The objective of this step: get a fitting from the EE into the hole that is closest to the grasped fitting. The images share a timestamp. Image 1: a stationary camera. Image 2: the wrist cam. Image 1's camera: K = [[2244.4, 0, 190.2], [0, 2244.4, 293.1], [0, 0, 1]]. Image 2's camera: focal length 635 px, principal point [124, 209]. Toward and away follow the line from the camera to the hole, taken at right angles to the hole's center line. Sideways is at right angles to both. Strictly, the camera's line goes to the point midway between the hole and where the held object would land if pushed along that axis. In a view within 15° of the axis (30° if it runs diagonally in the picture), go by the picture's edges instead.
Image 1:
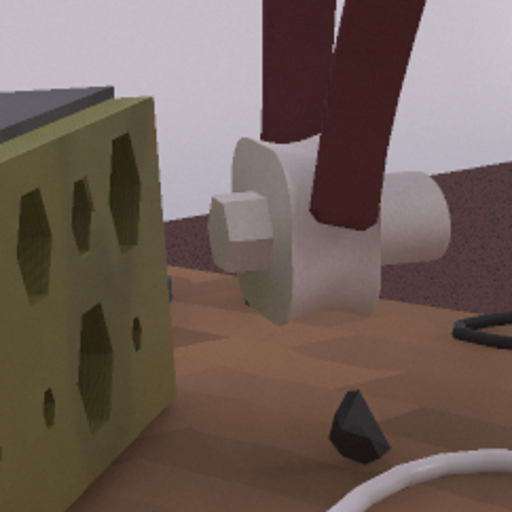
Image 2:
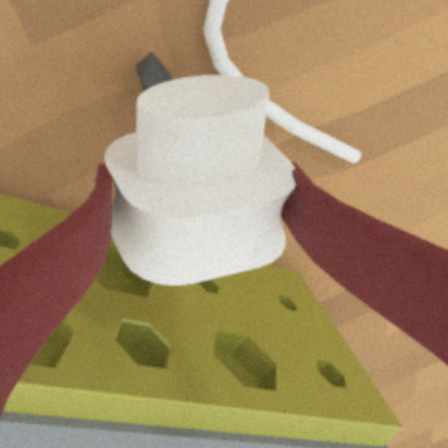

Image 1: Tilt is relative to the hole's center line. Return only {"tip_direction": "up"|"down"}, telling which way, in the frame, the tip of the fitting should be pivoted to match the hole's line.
{"tip_direction": "up"}
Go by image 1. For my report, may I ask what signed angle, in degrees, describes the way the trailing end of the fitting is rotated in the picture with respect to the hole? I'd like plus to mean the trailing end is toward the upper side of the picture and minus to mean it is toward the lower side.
+2°
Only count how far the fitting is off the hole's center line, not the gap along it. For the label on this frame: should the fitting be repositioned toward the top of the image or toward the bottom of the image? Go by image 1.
Top
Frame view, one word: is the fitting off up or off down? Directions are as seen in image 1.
down
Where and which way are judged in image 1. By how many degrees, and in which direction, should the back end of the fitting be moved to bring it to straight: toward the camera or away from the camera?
28°, toward the camera
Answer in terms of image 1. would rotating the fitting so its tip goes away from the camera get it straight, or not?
yes
